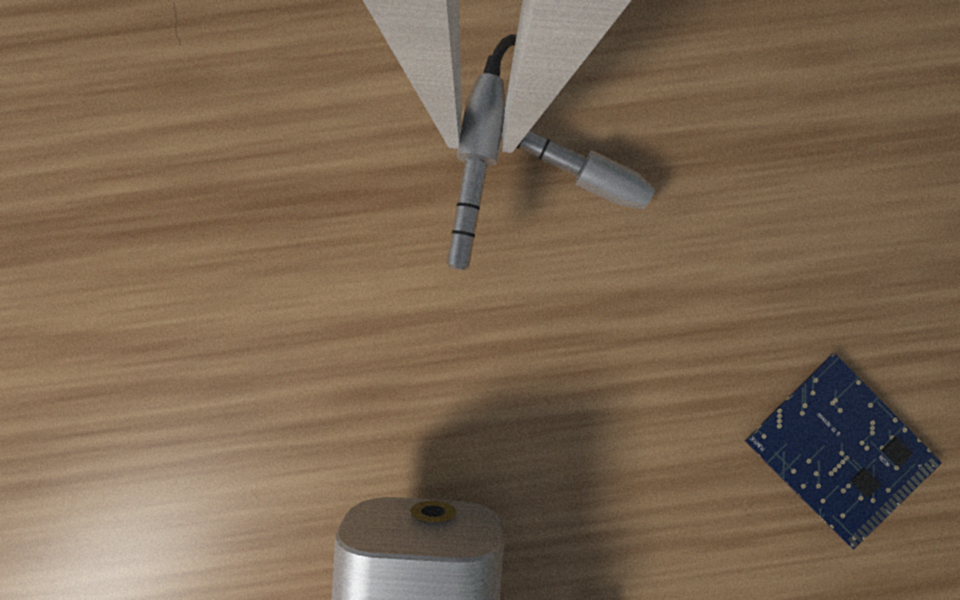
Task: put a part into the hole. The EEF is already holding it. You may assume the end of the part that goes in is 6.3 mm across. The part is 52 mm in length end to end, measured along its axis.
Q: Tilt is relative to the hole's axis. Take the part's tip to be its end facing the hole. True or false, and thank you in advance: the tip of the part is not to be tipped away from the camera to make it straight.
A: False
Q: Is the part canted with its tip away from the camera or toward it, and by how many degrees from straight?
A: Tip toward the camera, 2°
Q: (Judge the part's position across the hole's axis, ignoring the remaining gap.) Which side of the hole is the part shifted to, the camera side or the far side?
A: The camera side, 1.1 mm.
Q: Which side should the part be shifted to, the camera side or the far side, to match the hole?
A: The far side, 1.1 mm.
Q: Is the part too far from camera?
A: No
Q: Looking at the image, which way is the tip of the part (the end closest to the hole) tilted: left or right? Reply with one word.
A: left
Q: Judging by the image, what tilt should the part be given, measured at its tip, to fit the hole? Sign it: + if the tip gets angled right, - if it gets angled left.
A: 6°
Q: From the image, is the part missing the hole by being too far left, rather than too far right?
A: No
